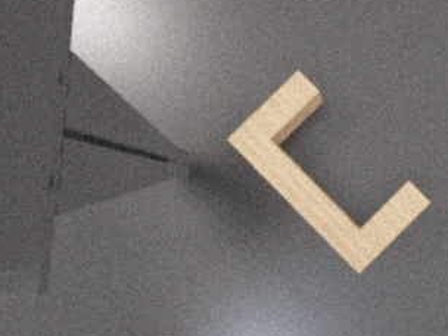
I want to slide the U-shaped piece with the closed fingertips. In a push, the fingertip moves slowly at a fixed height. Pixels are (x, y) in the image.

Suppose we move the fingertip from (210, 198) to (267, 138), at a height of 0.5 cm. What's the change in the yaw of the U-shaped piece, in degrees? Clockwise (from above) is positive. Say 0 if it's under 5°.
19
